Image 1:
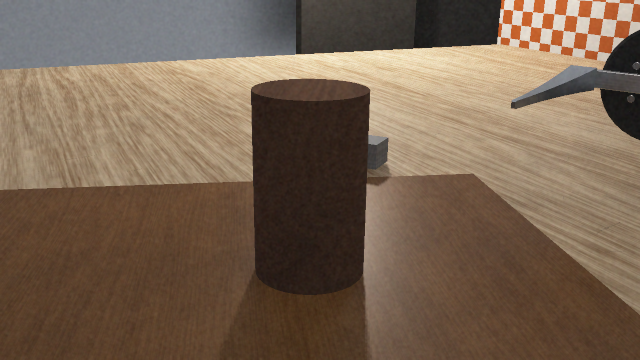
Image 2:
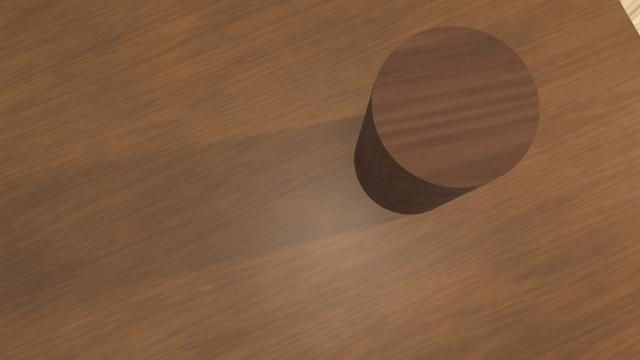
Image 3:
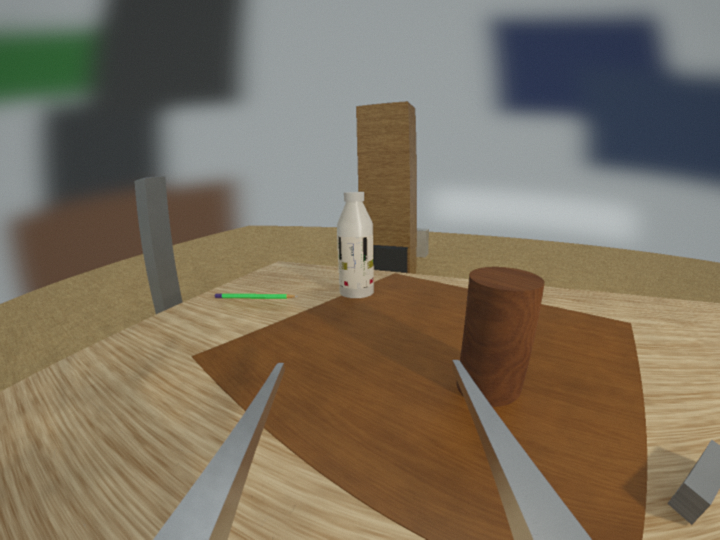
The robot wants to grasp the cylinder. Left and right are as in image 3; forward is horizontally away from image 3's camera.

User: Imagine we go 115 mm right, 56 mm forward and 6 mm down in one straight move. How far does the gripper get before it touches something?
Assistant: All the way
